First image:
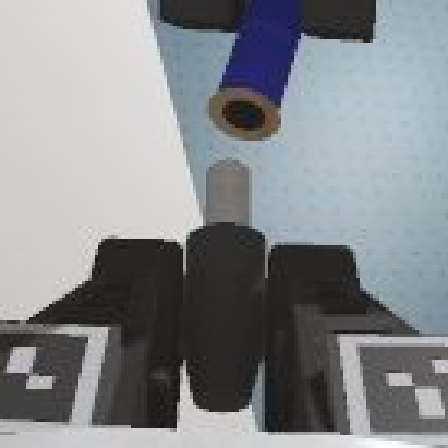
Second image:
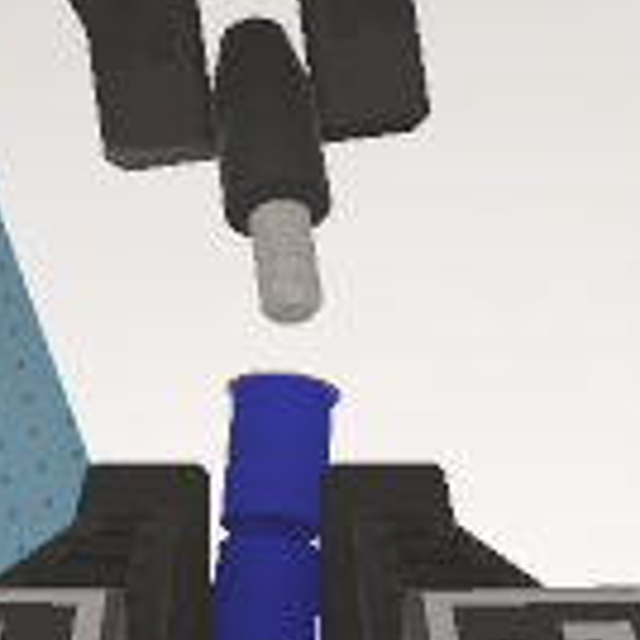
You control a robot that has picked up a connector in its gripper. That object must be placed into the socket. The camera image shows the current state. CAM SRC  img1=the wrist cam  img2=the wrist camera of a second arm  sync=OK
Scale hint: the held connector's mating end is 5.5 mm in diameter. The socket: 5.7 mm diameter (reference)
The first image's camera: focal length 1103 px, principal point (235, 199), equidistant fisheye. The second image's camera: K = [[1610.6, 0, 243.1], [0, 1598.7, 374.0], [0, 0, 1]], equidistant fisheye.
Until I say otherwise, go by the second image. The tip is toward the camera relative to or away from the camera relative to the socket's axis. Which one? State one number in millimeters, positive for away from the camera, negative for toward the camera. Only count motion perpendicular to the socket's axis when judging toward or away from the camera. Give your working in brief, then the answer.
The second image: tip at (293, 314), socket at (283, 393)
The first image: tip at (228, 167), socket at (244, 114)
Let g be the gap along the axis, d the offset away from the second image's camera, and s the offset to the right in the second image
s ≈ 0.2 mm
In the second image it looks 6.9 mm out along the axis: 0.94 g - 0.35 d = 6.9
In the first image it looks 6.9 mm out along the axis: 0.75 g + 0.64 d + 0.17 s = 6.9
Solving: g = 7.9 mm, d = 1.5 mm
So: 1.5
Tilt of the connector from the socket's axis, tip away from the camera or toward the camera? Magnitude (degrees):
Toward, 7°
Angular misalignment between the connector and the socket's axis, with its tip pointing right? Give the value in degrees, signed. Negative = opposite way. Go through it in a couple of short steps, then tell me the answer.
Tip at (293, 314)
30 mm back along its center line: (255, 49)
If it were straight, that would be at (318, 28)
The difference has a component of 61.5 px left
At about 10.44 px/mm, that's 61.5 / 10.44 = 5.9 mm
Its back end leans asin(5.9 / 30) = 11° that way, so its tip points right
So: 11
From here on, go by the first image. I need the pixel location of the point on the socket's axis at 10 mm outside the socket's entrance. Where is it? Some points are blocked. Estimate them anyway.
(225, 172)
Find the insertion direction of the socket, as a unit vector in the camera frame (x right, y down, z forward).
[0.23, -0.76, 0.61]
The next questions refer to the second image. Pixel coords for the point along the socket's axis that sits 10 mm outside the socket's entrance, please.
(293, 285)
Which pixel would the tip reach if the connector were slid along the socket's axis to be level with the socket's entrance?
(285, 399)
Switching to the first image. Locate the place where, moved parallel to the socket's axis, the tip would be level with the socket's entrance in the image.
(243, 122)
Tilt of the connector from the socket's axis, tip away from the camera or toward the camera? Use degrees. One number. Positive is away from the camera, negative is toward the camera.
-4
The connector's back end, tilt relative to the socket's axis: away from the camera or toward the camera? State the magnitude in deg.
Away, 4°
